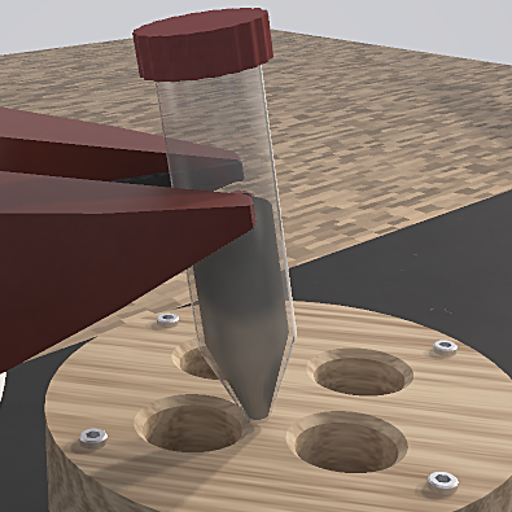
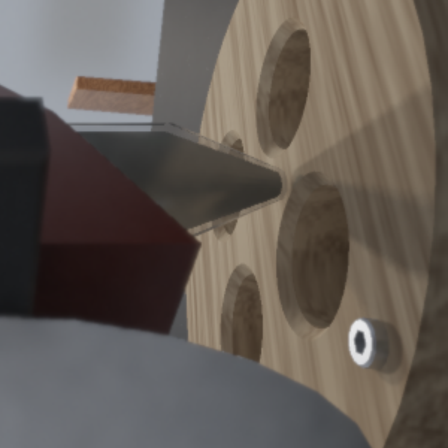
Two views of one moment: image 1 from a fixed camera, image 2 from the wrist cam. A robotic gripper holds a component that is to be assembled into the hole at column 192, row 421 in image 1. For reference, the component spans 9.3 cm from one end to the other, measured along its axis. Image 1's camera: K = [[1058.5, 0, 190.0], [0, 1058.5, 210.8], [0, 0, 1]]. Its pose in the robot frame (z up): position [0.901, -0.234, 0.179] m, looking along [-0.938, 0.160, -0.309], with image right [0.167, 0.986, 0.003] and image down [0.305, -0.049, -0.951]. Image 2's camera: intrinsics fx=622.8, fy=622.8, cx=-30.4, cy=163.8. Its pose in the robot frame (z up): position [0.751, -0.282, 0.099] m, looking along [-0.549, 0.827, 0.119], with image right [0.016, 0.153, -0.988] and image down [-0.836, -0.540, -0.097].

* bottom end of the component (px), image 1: (258, 417)
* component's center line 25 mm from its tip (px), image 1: (244, 321)
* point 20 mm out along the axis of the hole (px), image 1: (192, 344)
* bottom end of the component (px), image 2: (279, 184)
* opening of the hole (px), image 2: (307, 254)
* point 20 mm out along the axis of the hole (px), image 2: (183, 240)
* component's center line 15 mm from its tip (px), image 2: (197, 184)
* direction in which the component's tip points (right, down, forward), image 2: [1.00, 0.00, 0.00]
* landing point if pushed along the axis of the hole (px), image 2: (289, 185)
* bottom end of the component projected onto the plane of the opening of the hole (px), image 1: (258, 423)
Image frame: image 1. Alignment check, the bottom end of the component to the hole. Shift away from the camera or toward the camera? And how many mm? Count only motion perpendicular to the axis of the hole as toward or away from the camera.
away, 0.2 mm
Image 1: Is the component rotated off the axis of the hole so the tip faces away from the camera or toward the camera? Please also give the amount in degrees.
away, 1 degree
